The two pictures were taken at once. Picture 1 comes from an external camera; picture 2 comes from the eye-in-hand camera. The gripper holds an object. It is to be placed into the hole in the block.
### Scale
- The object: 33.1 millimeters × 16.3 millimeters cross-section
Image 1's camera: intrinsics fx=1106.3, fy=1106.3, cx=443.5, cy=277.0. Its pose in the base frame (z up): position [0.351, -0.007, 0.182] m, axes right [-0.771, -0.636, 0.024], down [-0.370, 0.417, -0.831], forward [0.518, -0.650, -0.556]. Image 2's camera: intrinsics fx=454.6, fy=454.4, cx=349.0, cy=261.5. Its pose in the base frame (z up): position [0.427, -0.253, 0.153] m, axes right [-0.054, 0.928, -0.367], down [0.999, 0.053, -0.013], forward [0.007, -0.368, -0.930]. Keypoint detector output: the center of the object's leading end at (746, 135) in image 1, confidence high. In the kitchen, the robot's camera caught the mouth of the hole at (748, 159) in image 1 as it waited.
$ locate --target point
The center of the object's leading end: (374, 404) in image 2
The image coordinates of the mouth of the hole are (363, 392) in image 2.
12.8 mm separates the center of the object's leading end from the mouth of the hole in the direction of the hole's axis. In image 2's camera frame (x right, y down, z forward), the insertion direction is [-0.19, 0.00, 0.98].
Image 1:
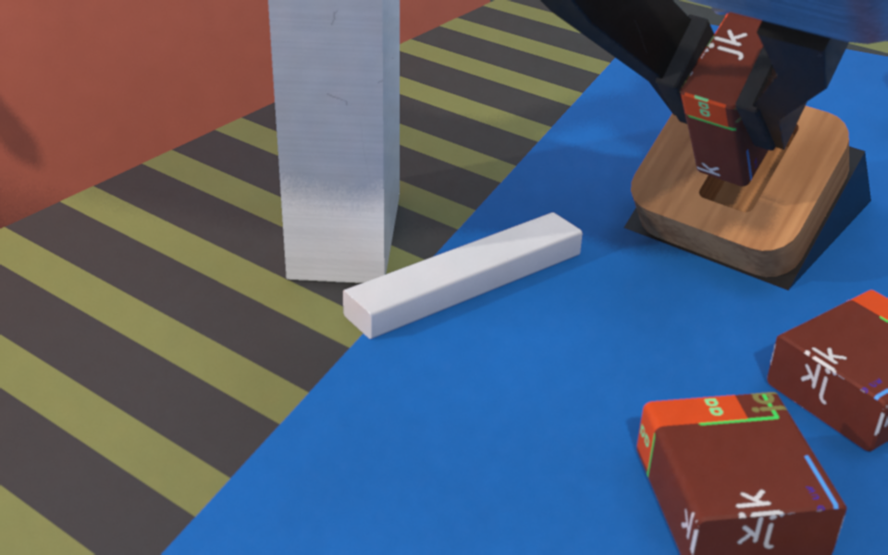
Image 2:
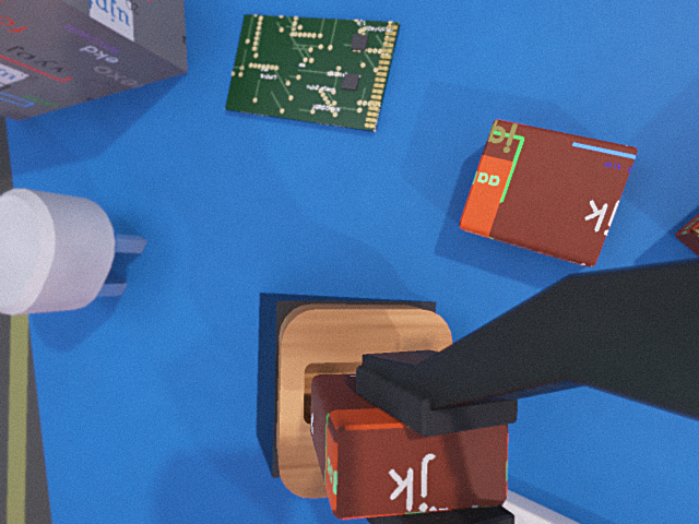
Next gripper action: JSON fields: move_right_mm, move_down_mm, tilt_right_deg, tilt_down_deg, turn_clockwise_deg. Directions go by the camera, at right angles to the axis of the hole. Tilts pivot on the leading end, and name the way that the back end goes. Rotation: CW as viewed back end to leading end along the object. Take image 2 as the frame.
{"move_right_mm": 0.0, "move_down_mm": 0.4, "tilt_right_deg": 0, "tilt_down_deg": 0, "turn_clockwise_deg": 0}

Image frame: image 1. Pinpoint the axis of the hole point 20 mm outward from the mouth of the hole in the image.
(743, 120)

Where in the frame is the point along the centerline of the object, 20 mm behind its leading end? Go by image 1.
(740, 93)

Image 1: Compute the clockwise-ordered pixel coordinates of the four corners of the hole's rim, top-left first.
(747, 108), (801, 124), (749, 214), (696, 195)

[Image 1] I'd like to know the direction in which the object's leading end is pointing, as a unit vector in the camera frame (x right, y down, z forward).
[0.31, 0.47, 0.83]

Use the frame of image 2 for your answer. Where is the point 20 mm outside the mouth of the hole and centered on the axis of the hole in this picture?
(381, 415)

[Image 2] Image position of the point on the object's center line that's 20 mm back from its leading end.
(396, 432)

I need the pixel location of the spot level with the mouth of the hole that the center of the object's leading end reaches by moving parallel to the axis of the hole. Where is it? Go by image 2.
(363, 390)

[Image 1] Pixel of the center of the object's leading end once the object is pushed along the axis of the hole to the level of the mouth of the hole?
(750, 160)
